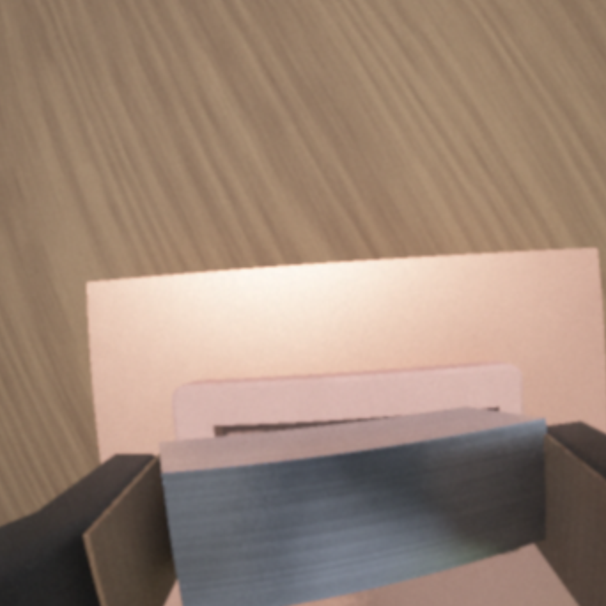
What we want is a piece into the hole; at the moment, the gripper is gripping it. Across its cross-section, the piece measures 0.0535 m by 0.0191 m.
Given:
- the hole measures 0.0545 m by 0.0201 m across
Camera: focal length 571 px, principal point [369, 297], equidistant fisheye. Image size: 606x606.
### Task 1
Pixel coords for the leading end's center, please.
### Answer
[329, 482]
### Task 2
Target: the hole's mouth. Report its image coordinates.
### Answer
[359, 470]
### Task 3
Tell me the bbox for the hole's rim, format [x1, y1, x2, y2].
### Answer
[213, 406, 503, 525]
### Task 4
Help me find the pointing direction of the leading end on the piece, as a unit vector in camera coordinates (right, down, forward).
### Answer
[-0.37, 0.09, 0.92]
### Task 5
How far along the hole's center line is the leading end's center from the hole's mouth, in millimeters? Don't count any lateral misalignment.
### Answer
Hard to tell when looking along the axis: about 10 to 22 mm. A look from the side would help.
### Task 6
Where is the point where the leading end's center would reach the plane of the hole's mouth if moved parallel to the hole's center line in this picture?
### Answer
[333, 462]
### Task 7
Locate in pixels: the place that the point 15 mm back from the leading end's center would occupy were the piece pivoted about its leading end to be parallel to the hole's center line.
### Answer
[323, 510]
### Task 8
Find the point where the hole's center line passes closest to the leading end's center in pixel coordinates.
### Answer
[359, 491]
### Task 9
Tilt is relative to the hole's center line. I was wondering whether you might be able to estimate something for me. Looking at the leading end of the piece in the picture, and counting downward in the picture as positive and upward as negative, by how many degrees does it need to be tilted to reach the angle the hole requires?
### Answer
-2.6°
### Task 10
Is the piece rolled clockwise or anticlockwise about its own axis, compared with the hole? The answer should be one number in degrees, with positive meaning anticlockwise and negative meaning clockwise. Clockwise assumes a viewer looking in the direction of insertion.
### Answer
0.0
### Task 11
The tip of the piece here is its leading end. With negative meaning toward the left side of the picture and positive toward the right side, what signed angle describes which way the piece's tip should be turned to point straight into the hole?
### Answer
+21.0°
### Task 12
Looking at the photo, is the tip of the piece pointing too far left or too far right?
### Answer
It's pointing too far left.
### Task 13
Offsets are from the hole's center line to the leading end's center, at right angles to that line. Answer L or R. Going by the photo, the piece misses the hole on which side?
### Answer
L
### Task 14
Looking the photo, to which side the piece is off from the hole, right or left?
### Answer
Left
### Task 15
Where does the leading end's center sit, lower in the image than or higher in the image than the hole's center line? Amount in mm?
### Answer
2 mm higher
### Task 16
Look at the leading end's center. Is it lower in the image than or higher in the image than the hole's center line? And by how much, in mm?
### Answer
2 mm higher
